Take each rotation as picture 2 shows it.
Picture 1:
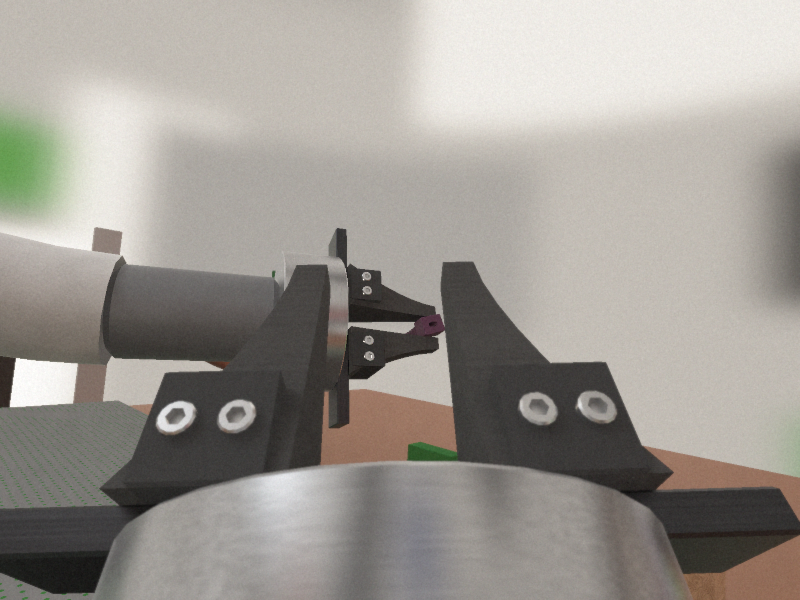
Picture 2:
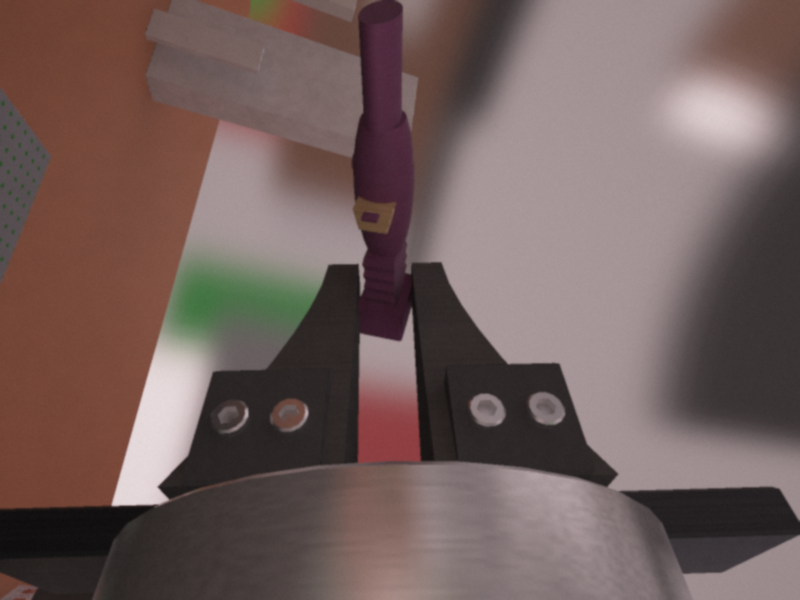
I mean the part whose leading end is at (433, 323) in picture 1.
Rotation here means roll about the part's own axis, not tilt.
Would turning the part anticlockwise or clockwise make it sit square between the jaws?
Anticlockwise

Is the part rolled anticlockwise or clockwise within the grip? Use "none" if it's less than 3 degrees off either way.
Clockwise
